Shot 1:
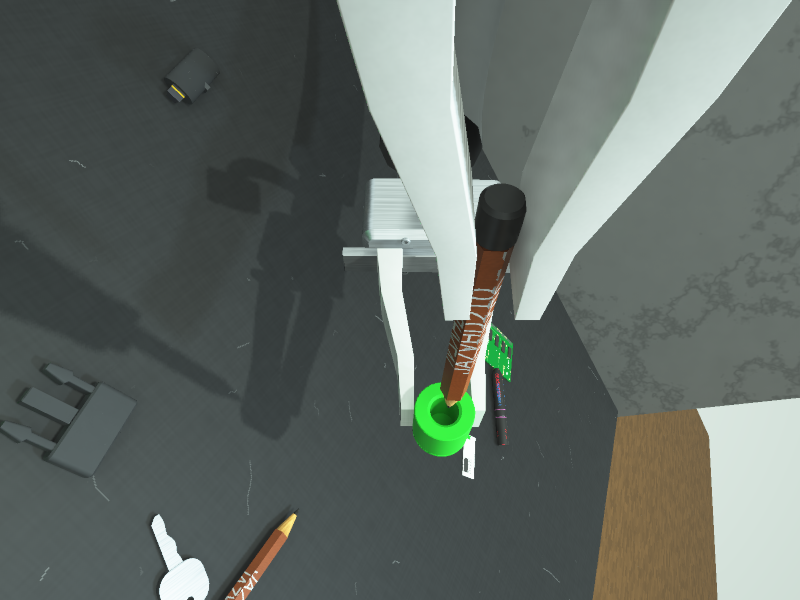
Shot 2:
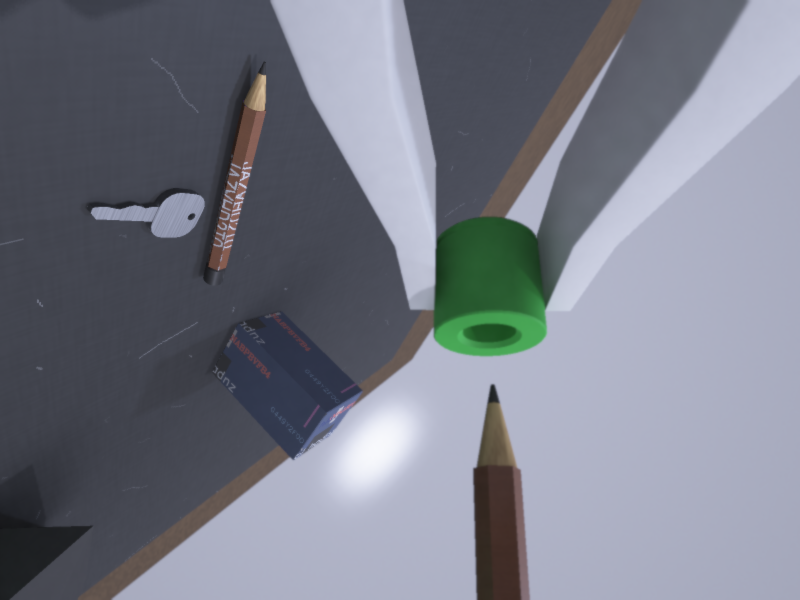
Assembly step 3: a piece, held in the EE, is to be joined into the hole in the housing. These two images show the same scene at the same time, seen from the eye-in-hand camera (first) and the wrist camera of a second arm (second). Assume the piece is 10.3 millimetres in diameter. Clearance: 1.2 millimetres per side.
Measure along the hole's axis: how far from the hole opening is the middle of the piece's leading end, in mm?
11 mm
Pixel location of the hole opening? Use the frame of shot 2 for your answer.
[489, 336]
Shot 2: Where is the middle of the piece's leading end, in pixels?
[492, 384]
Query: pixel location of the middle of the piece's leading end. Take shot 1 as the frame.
[448, 406]
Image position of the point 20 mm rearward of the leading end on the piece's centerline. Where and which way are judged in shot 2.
[497, 475]
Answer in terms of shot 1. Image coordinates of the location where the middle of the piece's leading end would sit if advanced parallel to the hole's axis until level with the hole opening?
[446, 415]
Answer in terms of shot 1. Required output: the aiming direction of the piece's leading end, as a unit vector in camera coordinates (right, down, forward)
[-0.01, 0.53, 0.85]
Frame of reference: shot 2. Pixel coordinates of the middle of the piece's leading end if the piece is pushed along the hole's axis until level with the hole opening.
[490, 340]
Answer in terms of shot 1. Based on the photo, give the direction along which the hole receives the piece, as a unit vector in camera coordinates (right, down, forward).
[-0.01, 0.53, 0.85]
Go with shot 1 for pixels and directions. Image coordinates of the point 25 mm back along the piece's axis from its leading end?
[455, 383]
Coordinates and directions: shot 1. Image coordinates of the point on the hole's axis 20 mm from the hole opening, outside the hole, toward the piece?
[449, 393]
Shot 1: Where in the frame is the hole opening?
[444, 410]
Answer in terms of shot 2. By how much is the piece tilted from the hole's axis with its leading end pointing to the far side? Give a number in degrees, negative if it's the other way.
0
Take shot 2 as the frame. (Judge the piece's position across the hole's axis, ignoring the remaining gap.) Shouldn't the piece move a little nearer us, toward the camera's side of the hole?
Yes
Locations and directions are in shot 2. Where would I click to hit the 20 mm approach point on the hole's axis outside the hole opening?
[493, 420]
